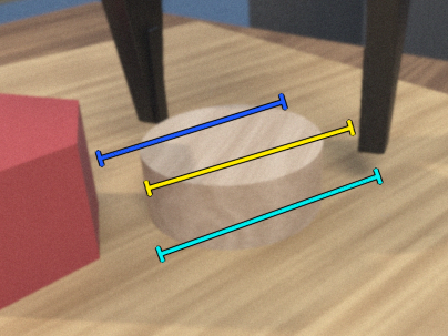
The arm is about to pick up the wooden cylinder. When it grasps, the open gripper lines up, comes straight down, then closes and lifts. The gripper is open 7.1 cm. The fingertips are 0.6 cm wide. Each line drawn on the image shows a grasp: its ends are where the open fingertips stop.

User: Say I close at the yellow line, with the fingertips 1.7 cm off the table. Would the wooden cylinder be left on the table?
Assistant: No.
